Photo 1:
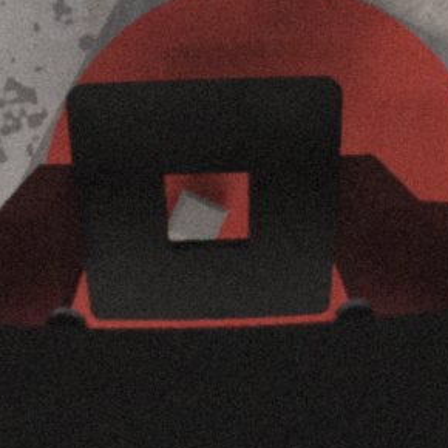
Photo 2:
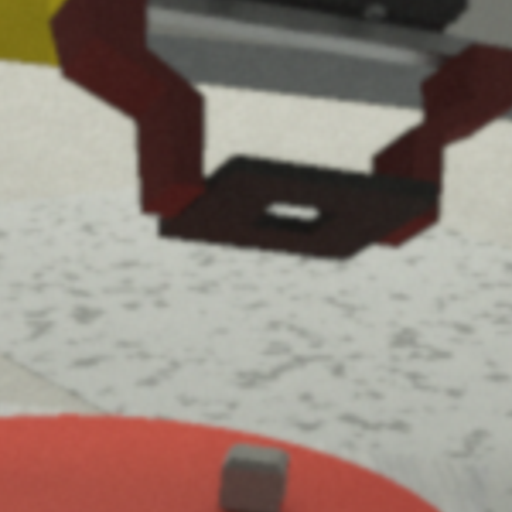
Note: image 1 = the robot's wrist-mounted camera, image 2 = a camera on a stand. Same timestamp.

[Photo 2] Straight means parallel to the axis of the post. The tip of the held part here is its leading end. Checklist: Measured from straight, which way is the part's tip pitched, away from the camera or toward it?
The tip is pitched 31° toward the camera.
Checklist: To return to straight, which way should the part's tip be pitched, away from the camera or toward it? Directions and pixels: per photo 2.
The tip should be pitched 31° away from the camera.
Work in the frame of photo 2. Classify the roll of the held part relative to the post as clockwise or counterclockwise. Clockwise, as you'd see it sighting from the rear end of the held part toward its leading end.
Counterclockwise
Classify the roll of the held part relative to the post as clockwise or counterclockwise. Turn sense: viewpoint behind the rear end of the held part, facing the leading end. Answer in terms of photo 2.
Counterclockwise
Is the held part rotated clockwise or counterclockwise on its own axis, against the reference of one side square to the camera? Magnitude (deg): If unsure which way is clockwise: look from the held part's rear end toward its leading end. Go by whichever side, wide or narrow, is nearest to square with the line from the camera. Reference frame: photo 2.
Counterclockwise, 23°
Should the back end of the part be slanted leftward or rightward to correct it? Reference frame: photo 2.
It should be slanted rightward.
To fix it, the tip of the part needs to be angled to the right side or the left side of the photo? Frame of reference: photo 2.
It needs to be angled to the left side.
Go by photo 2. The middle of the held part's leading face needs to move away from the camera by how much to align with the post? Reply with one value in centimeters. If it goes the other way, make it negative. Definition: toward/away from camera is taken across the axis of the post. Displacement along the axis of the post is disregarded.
-0.19
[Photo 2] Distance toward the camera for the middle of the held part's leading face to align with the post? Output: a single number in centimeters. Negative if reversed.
0.19
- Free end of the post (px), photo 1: [196, 221]
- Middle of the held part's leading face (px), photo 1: [207, 203]
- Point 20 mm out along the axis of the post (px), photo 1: [204, 215]
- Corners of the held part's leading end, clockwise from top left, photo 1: [69, 83], [338, 74], [325, 302], [94, 309]
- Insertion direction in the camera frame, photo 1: [-0.08, 0.24, 0.97]
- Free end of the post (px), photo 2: [257, 453]
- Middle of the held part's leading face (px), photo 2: [293, 220]
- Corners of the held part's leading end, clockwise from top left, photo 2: [153, 238], [233, 171], [442, 201], [346, 263]
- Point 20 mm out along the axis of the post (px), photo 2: [265, 373]
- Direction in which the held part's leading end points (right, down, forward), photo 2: [-0.02, 0.99, -0.16]
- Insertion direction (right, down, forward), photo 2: [-0.08, 0.93, 0.37]
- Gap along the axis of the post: 5.68 cm
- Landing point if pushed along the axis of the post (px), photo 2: [269, 451]
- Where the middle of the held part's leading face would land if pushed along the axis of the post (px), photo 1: [185, 224]
